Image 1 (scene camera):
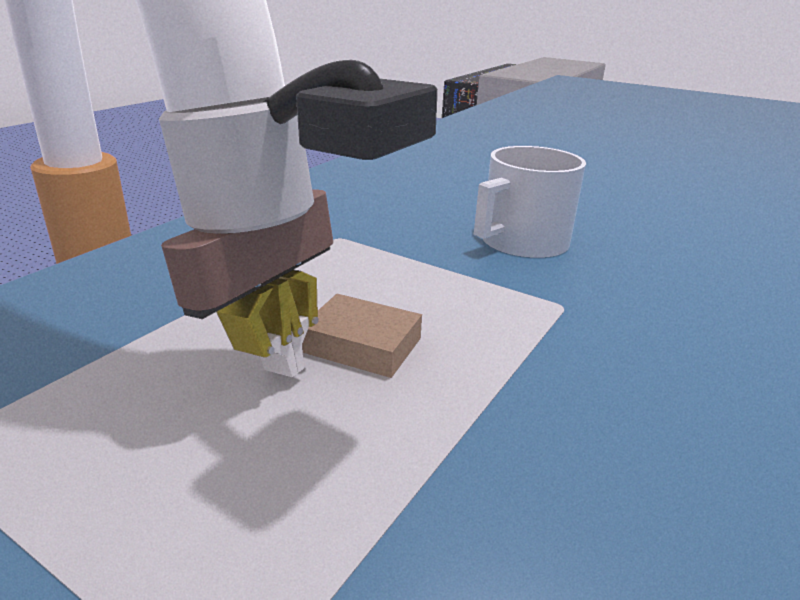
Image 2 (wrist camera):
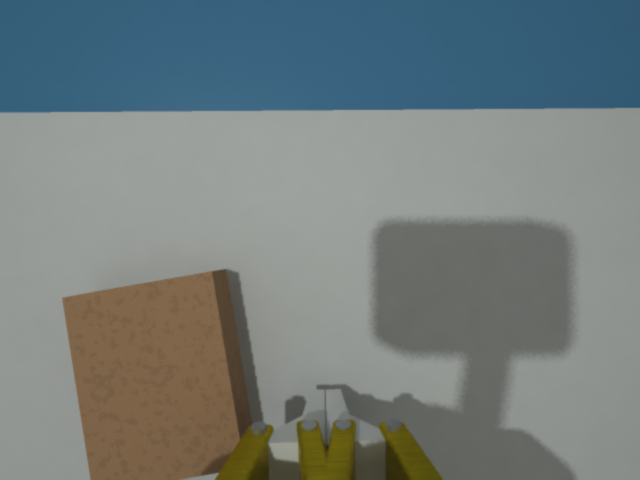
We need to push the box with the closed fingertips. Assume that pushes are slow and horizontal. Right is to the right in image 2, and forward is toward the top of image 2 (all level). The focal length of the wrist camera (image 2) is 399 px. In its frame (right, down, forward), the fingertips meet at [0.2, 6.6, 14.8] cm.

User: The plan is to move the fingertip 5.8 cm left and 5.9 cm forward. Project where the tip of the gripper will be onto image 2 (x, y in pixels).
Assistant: [169, 258]

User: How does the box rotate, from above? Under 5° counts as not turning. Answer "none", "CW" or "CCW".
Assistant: CCW
